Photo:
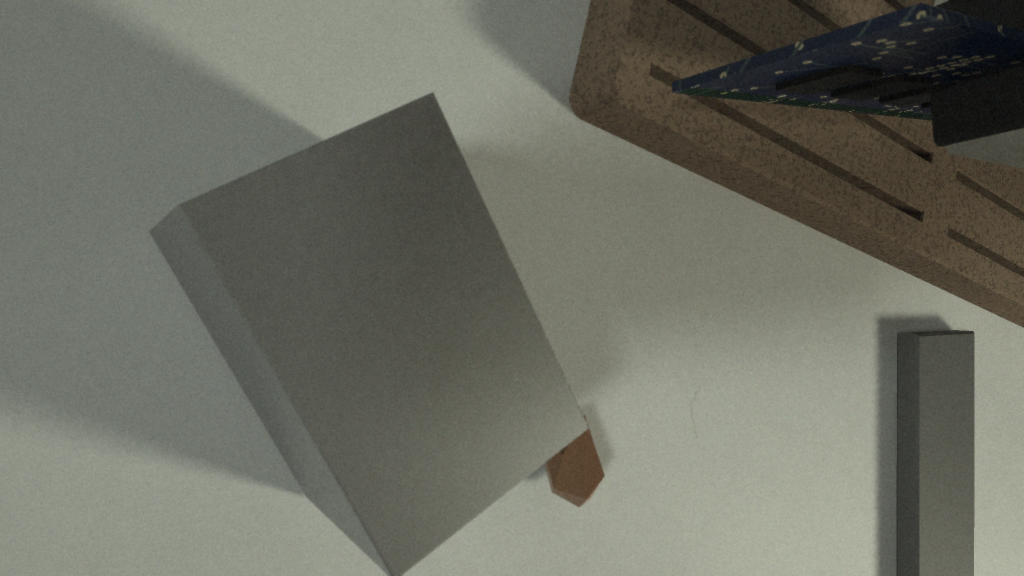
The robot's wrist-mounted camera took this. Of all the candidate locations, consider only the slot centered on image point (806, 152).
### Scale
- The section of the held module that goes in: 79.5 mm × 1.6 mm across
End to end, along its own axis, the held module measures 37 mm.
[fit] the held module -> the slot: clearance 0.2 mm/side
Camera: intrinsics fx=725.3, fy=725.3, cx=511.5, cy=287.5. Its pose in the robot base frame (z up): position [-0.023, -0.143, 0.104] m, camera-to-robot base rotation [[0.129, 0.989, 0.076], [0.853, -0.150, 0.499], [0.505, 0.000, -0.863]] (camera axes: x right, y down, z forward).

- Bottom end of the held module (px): x=825, y=105
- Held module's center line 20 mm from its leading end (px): x=942, y=78
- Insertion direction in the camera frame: [-0.51, 0.00, 0.86]
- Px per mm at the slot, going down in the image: 5.2
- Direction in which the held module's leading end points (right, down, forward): [-0.56, 0.00, 0.83]
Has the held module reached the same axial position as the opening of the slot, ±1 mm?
No
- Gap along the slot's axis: 7.3 mm
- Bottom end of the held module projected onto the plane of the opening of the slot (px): x=791, y=113
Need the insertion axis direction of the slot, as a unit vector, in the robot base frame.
[0.00, 0.00, -1.00]
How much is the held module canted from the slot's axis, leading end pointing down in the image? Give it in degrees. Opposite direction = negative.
-1
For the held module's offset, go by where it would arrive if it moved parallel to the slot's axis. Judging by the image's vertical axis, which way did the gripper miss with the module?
Up
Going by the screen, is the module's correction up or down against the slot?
The correction is down on the screen.
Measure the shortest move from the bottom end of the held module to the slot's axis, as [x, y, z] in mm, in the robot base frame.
[7.5, 3.0, 0.0]
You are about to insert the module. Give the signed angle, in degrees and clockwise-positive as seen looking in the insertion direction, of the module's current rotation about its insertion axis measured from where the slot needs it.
-19°
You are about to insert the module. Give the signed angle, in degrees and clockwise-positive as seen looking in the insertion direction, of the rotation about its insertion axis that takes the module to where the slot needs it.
+19°
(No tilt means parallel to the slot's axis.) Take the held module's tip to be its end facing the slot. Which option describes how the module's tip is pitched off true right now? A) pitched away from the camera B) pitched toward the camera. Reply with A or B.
B
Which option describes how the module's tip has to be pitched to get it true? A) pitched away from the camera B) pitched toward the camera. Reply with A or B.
A
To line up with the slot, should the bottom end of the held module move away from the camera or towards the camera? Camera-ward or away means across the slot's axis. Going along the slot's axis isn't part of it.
Away
